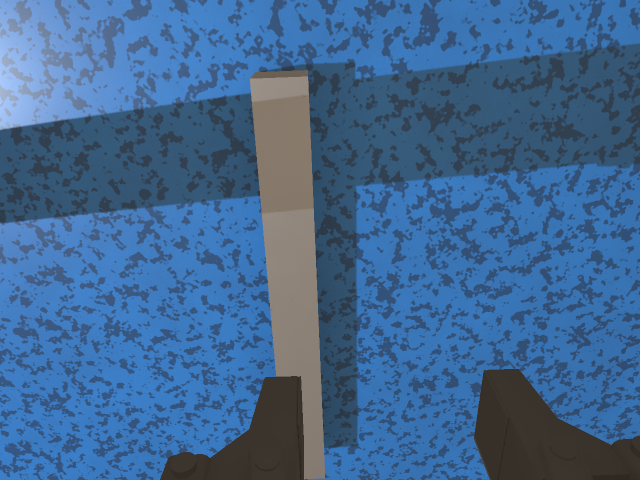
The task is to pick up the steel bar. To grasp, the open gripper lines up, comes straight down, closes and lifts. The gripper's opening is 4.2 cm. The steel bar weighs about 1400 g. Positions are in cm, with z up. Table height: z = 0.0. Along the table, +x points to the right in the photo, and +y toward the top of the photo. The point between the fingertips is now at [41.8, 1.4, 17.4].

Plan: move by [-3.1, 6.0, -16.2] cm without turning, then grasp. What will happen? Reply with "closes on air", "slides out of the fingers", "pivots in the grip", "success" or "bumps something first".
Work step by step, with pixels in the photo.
Open fingertips: [239, 72] and [326, 70]
Their height above the table: 1.2 cm
Way in: clear.
The fingers overlap it by 1.5 cm from their tips.
Width at the pads: 2.6 cm
Once gripped, the pads press on it head-on.
Weight: about 1400 g
Center of mass: [295, 303], 12.6 cm horizontally from the middle of where it's gripped
That's more twist than the pads can resist.
Answer: pivots in the grip

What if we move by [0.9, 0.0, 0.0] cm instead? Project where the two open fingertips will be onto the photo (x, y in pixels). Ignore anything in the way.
[338, 411] and [514, 405]

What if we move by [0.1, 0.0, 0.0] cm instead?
[305, 411] and [481, 405]

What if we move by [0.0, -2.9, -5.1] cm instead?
[304, 370] and [423, 366]
